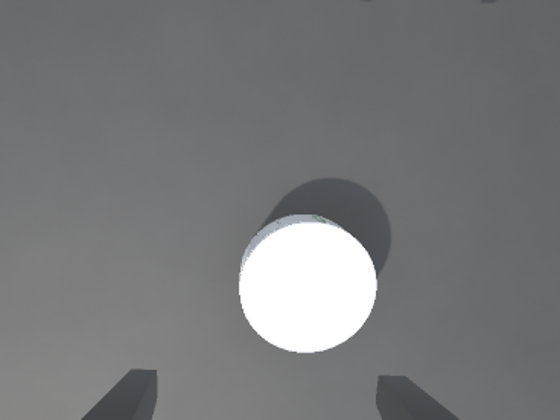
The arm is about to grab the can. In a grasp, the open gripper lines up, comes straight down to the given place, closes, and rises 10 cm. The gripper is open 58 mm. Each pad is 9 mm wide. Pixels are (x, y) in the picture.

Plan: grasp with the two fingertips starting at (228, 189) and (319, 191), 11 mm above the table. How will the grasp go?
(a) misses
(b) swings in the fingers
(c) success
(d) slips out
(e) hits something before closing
a
